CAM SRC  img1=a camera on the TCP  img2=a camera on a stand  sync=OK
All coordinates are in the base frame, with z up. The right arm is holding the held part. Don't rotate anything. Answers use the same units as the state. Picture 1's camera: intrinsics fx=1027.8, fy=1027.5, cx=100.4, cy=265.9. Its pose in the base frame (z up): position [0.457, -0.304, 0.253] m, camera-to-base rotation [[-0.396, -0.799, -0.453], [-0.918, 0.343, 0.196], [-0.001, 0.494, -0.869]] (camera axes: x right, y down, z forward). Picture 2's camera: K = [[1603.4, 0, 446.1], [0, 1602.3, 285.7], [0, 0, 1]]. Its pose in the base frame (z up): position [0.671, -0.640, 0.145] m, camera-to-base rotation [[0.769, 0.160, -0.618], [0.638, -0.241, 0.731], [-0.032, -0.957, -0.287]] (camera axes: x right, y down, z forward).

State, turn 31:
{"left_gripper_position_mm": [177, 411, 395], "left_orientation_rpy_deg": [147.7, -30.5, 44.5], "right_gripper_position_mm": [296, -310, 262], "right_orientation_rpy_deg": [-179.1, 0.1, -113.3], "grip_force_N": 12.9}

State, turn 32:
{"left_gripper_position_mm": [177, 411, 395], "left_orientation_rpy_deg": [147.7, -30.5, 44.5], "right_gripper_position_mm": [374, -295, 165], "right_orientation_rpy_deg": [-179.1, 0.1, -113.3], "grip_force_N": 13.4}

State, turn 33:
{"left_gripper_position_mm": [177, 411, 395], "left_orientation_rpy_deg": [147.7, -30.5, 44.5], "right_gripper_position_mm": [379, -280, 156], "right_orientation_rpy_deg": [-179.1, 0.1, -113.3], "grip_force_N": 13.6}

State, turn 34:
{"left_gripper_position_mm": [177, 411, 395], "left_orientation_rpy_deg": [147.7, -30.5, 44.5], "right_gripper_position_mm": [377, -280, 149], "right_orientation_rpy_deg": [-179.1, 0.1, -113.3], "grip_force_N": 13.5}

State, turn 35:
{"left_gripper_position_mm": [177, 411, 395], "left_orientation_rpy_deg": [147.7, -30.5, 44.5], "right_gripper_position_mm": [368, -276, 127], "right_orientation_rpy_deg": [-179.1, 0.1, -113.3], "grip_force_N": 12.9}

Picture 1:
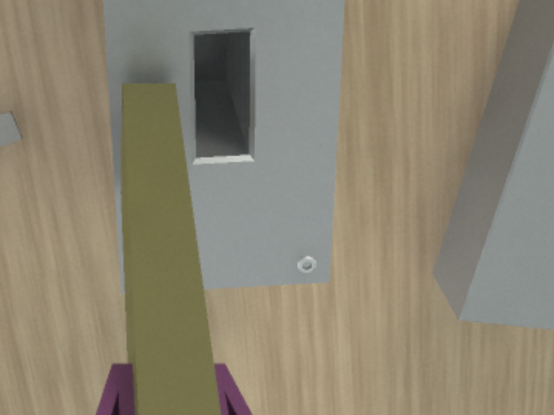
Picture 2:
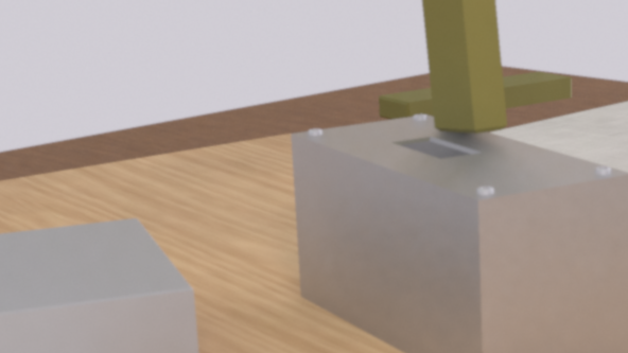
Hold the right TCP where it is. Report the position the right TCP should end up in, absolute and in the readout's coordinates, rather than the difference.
[368, -276, 127]
